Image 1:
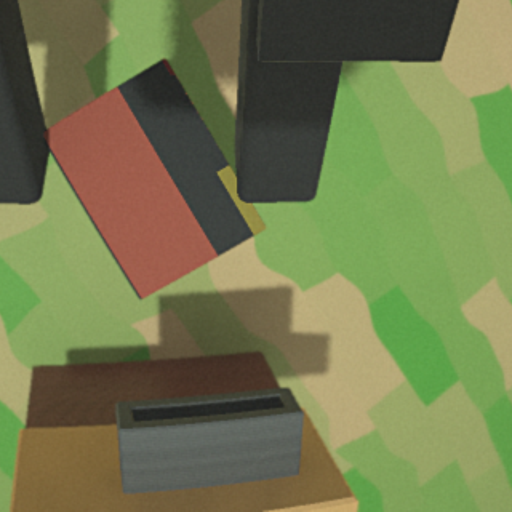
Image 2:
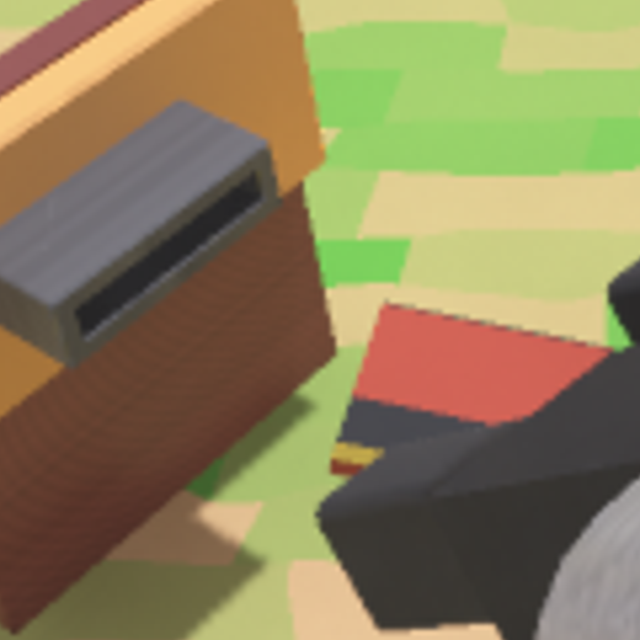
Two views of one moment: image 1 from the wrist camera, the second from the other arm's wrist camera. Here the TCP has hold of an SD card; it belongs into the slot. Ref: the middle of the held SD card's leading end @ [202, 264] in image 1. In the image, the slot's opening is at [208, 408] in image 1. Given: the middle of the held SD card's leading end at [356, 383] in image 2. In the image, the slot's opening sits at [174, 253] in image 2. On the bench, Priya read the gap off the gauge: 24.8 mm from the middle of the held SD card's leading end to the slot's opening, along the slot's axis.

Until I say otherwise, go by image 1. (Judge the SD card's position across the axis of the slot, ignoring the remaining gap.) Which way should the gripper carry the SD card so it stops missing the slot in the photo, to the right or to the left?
It should carry it to the right.
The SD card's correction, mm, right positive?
1 mm
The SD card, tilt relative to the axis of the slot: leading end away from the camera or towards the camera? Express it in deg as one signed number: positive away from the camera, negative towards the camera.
-8
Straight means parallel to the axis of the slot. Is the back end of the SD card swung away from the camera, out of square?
Yes
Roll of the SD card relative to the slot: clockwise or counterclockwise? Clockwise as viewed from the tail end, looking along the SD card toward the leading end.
clockwise
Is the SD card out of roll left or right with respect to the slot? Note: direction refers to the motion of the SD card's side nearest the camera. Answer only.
left
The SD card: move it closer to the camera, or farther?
Closer
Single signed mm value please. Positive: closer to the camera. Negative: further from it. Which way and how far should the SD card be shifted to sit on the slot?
5
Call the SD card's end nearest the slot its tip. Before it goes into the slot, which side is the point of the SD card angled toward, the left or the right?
It's angled toward the right.
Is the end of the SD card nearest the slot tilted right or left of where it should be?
right
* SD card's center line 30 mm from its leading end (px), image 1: [108, 106]
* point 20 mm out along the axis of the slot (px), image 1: [208, 303]
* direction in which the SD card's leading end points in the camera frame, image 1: [0.51, 0.86, 0.02]
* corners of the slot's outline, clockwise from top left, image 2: [77, 310], [257, 171], [264, 200], [86, 338]
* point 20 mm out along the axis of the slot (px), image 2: [313, 327]
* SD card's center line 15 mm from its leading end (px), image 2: [504, 413]
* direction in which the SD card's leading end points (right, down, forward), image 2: [-0.98, -0.20, 0.05]
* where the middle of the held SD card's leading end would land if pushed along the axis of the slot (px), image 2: [184, 289]
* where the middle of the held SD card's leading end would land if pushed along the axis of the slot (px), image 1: [203, 392]
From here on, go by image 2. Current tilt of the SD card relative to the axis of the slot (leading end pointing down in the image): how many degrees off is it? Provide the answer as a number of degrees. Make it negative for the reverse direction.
17
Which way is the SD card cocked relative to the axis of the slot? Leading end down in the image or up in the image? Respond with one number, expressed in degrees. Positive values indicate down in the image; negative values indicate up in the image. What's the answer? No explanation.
17
